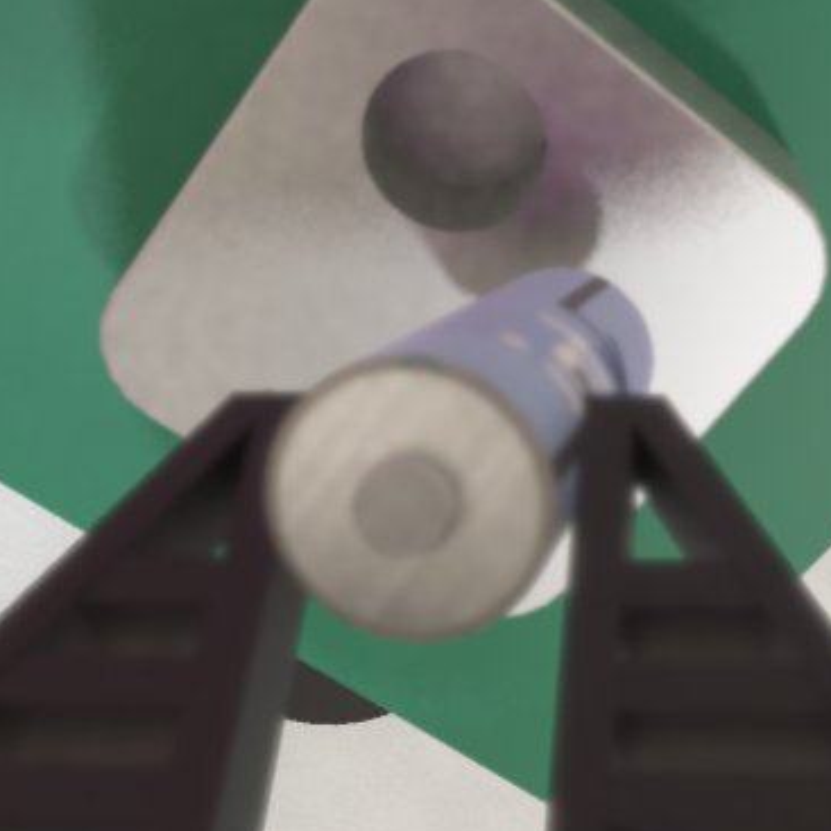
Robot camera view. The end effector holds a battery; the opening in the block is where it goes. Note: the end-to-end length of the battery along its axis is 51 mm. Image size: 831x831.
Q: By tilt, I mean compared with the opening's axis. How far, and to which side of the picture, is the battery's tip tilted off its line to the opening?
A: 10° to the right
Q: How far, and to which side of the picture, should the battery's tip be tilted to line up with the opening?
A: 10° to the left
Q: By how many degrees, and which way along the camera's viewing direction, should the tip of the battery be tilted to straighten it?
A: 14° toward the camera
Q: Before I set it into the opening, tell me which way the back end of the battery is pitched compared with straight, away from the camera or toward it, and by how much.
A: Toward the camera by 14°
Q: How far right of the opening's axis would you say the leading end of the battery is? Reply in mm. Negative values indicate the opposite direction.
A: 11
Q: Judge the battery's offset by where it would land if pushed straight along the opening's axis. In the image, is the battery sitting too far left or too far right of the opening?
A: Right
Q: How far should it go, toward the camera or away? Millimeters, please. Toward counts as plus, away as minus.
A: +12 mm
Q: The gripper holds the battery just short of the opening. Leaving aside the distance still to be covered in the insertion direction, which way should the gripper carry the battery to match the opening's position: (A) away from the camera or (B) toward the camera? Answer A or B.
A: B
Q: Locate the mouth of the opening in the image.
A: (454, 143)
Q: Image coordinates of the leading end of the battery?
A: (564, 358)
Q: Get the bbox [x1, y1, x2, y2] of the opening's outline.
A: [361, 49, 546, 232]
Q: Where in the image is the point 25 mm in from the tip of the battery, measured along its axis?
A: (505, 413)
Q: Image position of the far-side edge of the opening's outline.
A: (442, 231)
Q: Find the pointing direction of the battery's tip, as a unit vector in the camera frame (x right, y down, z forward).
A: [0.08, -0.24, 0.97]
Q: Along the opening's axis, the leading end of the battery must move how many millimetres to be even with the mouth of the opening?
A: 12 mm
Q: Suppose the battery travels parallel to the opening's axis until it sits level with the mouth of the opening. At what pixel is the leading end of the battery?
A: (567, 303)
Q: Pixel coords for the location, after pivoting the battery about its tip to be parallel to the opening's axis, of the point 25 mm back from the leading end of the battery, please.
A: (555, 511)
